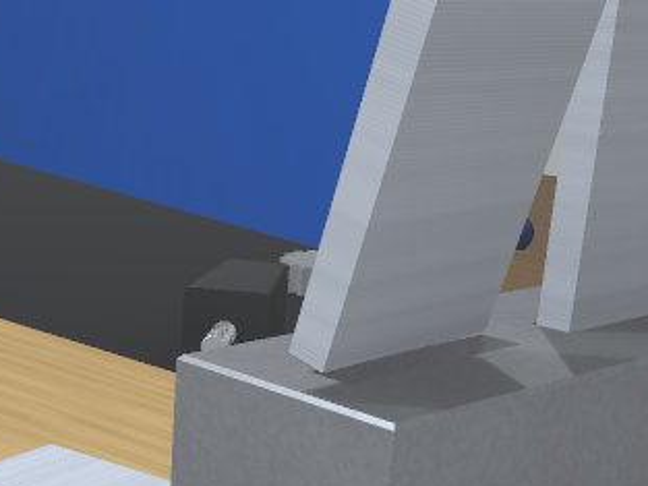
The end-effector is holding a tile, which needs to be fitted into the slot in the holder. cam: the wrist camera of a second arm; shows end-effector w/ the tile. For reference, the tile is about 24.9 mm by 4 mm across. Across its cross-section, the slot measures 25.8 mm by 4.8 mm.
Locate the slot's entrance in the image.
[419, 357]

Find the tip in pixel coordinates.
[391, 342]

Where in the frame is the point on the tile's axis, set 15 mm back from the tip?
[443, 187]

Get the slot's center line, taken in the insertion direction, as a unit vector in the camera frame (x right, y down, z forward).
[-0.03, 0.93, 0.36]

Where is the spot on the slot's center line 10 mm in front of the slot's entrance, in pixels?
[431, 254]

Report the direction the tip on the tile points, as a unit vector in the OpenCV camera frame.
[-0.19, 0.84, 0.51]

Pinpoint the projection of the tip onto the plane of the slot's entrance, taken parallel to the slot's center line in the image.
[388, 371]

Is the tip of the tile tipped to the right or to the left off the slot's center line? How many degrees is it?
left, 12°

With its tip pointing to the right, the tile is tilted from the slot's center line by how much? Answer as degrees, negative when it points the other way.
-12

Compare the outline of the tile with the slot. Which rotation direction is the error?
Counterclockwise

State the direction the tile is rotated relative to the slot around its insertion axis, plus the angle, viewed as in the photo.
counterclockwise, 4°

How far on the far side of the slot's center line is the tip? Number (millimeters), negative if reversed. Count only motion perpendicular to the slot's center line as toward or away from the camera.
-6.3

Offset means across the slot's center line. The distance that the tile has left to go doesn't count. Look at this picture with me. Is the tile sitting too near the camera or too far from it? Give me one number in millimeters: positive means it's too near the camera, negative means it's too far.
+6.3 mm

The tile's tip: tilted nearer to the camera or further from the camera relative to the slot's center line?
further

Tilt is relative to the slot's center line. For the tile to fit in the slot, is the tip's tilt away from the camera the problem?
Yes
